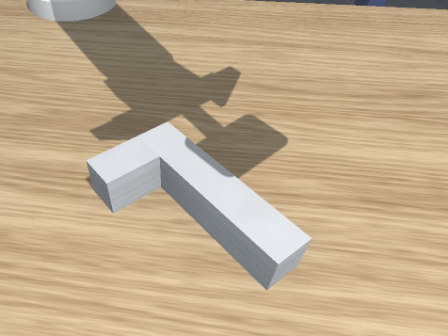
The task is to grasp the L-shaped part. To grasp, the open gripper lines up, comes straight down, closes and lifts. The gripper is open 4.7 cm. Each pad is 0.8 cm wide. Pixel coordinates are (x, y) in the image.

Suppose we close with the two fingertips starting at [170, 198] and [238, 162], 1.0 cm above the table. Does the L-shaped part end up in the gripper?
Yes
